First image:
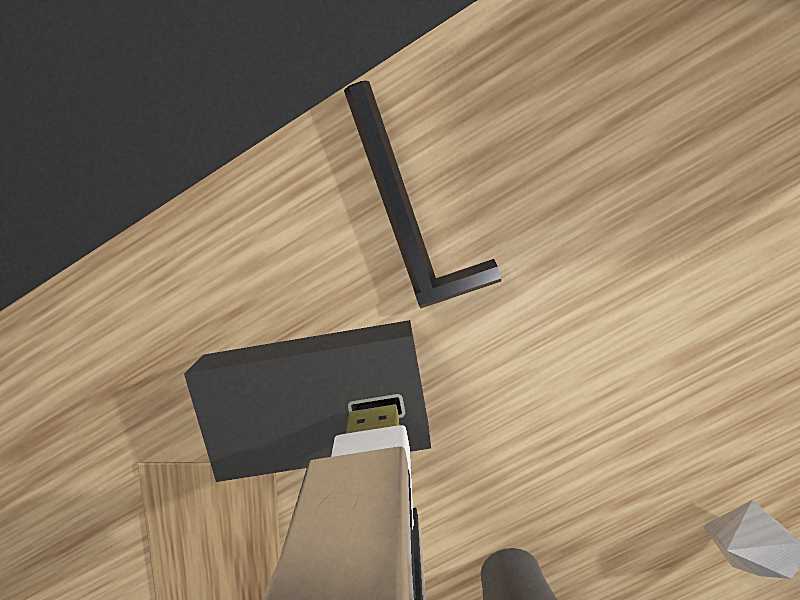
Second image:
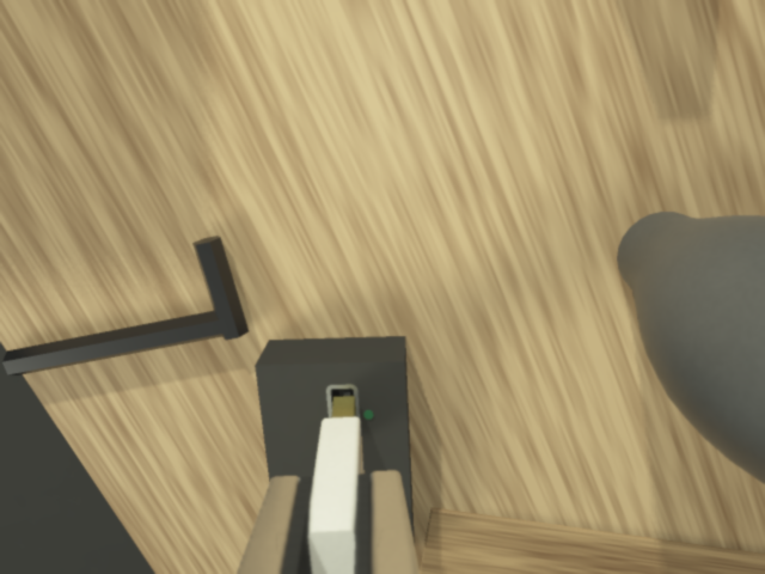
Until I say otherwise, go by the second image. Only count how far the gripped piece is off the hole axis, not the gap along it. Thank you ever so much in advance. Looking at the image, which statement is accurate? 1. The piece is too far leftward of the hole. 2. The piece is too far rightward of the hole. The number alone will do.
2
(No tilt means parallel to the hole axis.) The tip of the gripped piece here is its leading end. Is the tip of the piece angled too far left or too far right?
Too far left
